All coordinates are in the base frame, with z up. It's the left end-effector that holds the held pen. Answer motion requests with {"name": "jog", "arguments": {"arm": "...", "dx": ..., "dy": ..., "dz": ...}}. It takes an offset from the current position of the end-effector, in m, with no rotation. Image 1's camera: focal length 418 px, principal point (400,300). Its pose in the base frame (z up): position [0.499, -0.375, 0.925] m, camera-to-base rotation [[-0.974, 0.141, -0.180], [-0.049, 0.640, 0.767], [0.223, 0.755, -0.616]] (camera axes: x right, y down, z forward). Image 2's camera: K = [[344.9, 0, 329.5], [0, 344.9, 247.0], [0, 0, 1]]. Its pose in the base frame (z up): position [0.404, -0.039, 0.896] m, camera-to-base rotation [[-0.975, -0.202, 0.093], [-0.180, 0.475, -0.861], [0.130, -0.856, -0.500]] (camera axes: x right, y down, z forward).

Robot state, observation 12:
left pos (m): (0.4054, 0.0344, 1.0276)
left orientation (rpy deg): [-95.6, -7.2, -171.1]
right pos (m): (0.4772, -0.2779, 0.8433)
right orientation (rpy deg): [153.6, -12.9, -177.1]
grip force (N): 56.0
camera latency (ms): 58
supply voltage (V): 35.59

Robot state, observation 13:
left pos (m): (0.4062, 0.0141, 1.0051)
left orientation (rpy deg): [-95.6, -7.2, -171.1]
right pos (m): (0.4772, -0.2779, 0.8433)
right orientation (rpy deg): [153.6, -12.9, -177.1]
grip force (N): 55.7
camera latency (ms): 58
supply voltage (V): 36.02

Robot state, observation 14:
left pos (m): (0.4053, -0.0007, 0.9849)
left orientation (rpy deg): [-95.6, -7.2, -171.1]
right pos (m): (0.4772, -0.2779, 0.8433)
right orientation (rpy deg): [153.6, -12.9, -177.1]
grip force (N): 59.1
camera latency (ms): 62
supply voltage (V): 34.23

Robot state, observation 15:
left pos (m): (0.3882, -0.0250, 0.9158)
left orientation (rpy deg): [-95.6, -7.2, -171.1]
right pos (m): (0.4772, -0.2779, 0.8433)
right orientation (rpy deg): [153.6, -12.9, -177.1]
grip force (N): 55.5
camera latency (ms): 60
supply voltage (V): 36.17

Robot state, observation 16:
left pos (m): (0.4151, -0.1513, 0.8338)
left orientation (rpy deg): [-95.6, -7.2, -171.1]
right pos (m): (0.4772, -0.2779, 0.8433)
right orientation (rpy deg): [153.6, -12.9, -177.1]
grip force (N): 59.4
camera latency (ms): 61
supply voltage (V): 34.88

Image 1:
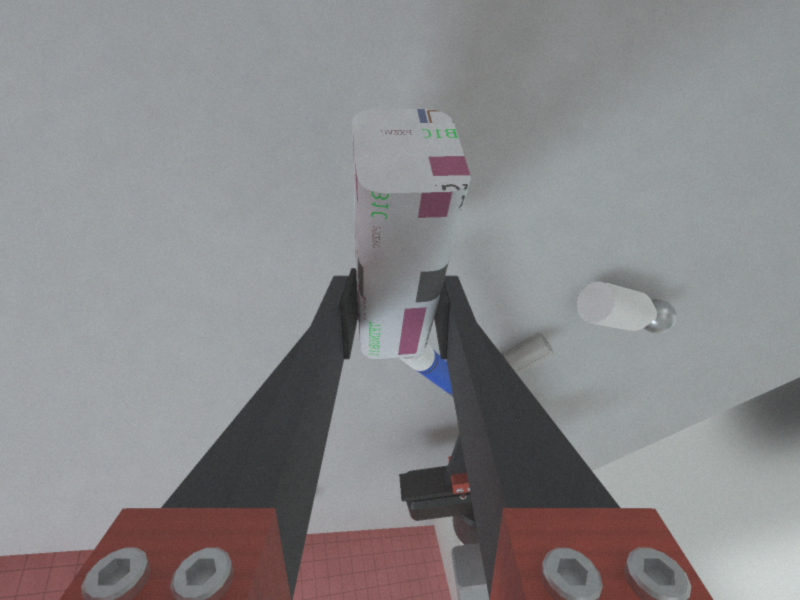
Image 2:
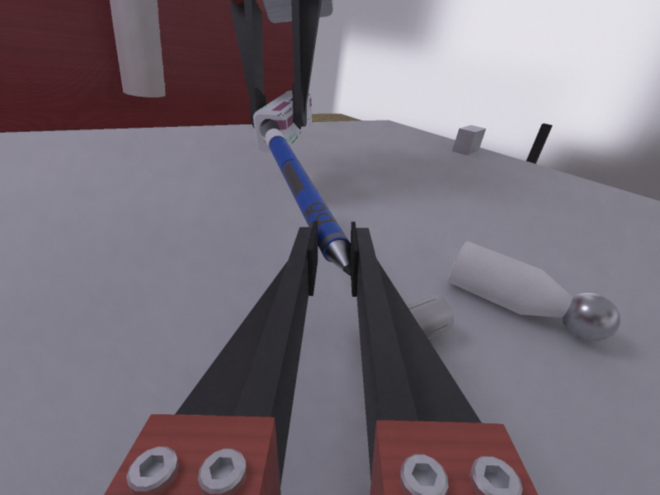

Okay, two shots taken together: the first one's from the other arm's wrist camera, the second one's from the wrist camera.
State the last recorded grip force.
59.4 N
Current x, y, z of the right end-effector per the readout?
(0.4772, -0.2779, 0.8433)
